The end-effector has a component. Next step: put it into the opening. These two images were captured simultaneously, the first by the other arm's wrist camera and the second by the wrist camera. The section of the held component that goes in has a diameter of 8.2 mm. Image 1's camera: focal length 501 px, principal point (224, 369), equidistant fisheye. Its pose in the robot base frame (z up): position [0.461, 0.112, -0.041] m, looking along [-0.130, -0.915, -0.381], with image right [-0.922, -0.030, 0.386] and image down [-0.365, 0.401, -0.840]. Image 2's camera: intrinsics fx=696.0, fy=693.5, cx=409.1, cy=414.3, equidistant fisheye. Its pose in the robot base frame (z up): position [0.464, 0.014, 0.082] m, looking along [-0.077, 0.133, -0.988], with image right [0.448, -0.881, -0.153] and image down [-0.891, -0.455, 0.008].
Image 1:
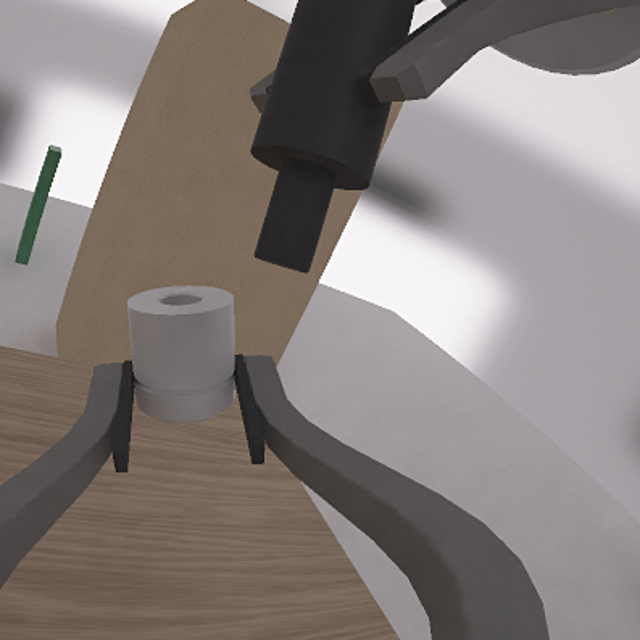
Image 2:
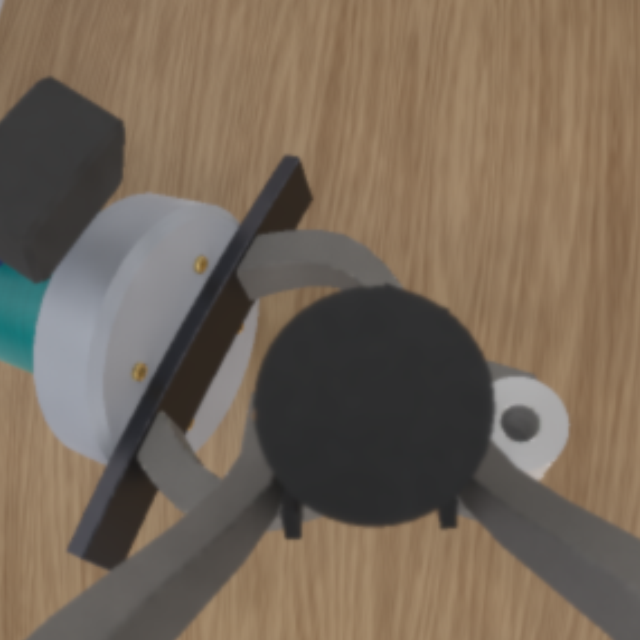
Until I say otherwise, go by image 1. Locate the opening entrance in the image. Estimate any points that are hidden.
(180, 298)

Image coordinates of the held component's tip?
(280, 265)

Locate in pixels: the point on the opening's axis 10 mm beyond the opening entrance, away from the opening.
(178, 251)

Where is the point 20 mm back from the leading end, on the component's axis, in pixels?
(319, 135)

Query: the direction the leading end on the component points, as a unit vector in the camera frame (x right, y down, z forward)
[-0.28, 0.94, 0.19]

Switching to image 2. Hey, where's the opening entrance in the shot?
(520, 422)

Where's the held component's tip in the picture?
(359, 407)

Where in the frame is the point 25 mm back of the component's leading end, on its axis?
(362, 407)

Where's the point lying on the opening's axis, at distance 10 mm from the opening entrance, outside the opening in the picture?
(529, 406)

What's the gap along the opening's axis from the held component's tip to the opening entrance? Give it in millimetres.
13.1 mm

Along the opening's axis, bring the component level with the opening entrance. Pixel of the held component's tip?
(360, 429)

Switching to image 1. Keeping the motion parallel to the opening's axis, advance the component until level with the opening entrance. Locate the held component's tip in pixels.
(279, 351)

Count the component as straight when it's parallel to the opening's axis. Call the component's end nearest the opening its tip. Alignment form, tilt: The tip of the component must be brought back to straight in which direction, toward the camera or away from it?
The tip must be brought back 12° away from the camera.

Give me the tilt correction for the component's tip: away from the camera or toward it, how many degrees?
Away from the camera, 12°

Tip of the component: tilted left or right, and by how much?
Left by 17°

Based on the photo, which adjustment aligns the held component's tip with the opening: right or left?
Left

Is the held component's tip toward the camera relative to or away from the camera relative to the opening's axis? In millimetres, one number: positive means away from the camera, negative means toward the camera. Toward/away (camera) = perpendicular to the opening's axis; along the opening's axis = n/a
-30.4
